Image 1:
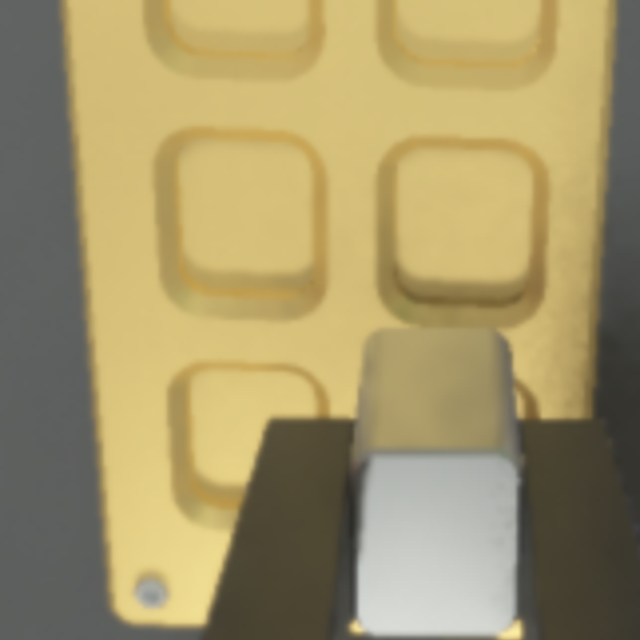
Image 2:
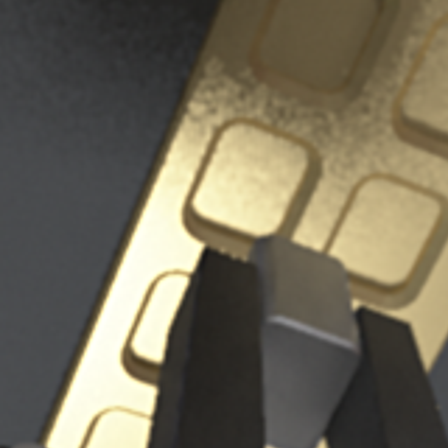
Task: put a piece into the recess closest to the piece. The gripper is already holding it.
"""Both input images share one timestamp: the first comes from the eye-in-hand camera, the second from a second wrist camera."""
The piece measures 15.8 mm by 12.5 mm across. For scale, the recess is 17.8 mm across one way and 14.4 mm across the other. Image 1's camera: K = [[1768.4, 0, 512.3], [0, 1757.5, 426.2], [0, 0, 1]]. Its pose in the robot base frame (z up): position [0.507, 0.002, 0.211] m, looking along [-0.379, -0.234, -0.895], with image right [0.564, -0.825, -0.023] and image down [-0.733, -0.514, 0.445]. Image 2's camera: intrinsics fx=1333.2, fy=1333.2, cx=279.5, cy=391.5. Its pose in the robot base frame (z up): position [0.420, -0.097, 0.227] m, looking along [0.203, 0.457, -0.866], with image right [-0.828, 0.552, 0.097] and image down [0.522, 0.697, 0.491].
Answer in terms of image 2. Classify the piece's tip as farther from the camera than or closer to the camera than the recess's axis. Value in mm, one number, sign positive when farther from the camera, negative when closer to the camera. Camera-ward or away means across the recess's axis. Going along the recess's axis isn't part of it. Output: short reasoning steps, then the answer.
Image 2: tip at [281, 297], recess at [251, 191]
Image 1: tip at [437, 411], recess at [461, 235]
Let g be the gap along the axis, d the offset away from image 2's camera, and s the offset to the right in image 2
s ≈ 0.8 mm
In image 2 it looks 13.7 mm out along the axis: 0.37 g + 0.93 d - 0.01 s = 13.7
In image 1 it looks 15.2 mm out along the axis: 0.35 g - 0.7 d + 0.62 s = 15.2
Solving: g = 39.8 mm, d = -1.1 mm
=> -1.1
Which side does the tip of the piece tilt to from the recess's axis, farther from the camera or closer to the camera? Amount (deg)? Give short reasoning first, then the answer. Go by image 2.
Tip at [281, 297]
20 mm back along its center line: [286, 374]
If it were straight, that would be at [298, 373]
The difference has a component of 2.1 px closer to the camera
At about 7.7 px/mm, that's 2.1 / 7.7 = 0.3 mm
Its tail end leans asin(0.3 / 20) = 1° that way, so its tip points farther from the camera
=> 1° farther
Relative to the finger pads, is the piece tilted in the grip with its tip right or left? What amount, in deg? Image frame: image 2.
0°
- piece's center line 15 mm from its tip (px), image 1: [436, 491]
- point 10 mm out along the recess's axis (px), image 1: [456, 270]
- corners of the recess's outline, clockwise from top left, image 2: [230, 122], [318, 157], [271, 257], [185, 226]
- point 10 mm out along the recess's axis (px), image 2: [256, 216]
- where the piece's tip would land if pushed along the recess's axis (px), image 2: [255, 184]
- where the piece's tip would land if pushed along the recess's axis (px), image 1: [460, 246]
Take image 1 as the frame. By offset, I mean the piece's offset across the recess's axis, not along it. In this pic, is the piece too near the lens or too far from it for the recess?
Too far
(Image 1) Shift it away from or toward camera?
Toward
